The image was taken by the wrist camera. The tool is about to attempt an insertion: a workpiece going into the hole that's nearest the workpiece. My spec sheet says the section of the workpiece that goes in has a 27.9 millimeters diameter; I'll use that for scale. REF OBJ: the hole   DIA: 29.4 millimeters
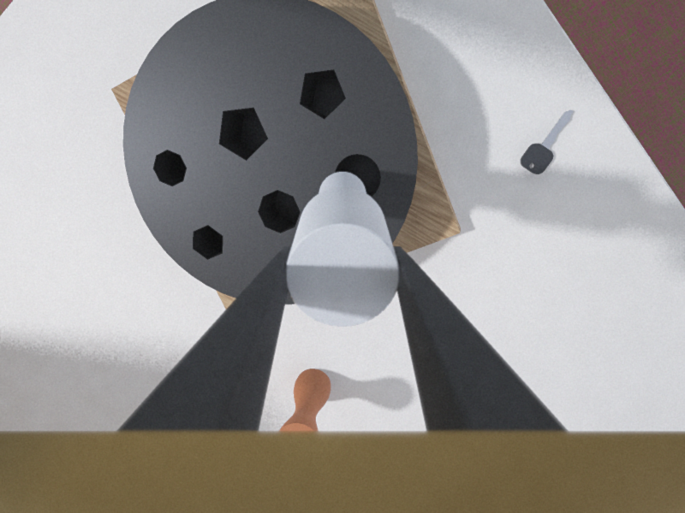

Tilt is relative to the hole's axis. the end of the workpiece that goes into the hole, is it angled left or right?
left
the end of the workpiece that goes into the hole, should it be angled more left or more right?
right
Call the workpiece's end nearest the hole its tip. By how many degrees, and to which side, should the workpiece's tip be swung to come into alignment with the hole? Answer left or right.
8.4 degrees, right
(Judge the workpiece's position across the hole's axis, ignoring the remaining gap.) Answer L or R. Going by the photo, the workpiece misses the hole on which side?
L
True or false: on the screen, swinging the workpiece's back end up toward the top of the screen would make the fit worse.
False
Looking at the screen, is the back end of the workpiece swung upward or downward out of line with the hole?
downward
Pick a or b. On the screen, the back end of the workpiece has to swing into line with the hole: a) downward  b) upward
b
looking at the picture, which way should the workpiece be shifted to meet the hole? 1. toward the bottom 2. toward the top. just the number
2
